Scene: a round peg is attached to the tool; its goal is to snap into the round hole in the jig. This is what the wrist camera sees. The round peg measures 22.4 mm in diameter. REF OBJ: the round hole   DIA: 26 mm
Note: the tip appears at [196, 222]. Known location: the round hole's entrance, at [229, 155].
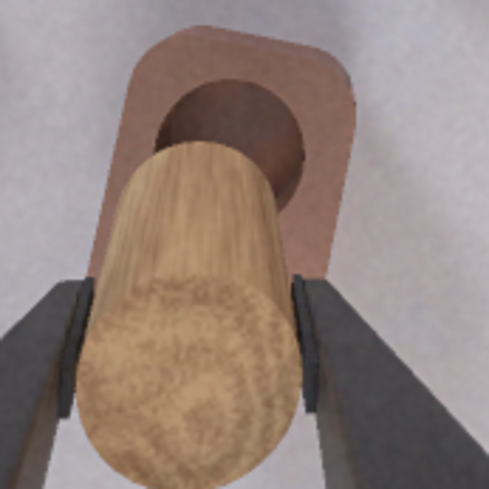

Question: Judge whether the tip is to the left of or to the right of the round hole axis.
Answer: left

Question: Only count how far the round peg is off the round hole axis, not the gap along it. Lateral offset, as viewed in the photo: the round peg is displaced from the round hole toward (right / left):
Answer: Left

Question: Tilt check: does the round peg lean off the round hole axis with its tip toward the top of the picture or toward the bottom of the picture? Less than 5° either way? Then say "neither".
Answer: up

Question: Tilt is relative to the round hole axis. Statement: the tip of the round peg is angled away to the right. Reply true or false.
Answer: false

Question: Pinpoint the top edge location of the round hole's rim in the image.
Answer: [230, 79]

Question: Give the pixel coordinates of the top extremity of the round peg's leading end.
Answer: [197, 141]

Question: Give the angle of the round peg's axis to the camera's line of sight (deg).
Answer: 20

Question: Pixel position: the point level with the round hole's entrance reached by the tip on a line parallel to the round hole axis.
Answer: [223, 168]

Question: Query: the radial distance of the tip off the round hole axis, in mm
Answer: 2
